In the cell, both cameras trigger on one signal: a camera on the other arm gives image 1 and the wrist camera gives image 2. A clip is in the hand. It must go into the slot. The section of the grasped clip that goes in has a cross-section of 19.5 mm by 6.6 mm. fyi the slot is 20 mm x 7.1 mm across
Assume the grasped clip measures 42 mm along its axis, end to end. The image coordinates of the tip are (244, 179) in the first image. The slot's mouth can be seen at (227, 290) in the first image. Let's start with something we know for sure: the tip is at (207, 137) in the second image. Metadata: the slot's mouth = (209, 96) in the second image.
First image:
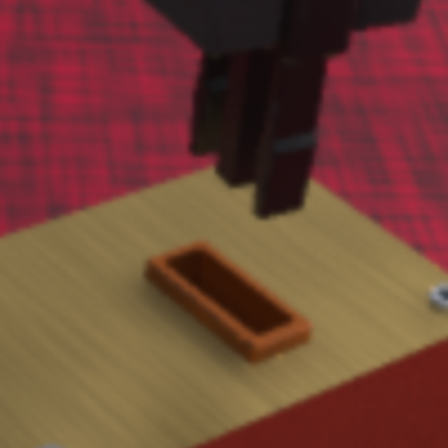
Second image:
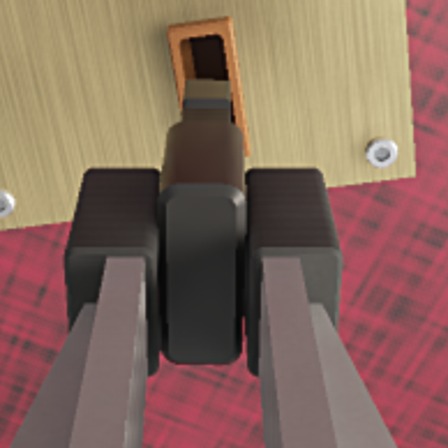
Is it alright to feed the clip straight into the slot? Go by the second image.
Not yet. Twist the clip 8.8° counterclockwise, as seen from its rear end. Then slide it straight in.

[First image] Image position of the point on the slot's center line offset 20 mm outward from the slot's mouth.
(247, 160)

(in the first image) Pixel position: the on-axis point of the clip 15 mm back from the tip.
(260, 74)

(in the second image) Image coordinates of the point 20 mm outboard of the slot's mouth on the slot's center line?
(207, 144)

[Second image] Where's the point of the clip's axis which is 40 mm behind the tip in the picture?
(201, 272)

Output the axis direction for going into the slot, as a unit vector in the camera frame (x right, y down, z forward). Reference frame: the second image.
[0.02, -0.48, 0.88]

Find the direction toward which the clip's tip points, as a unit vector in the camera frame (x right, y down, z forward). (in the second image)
[0.02, -0.48, 0.88]

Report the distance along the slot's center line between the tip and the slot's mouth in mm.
17.2 mm

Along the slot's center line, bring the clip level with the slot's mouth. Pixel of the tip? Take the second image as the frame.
(209, 96)

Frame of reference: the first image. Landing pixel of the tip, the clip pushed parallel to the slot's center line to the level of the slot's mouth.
(228, 290)
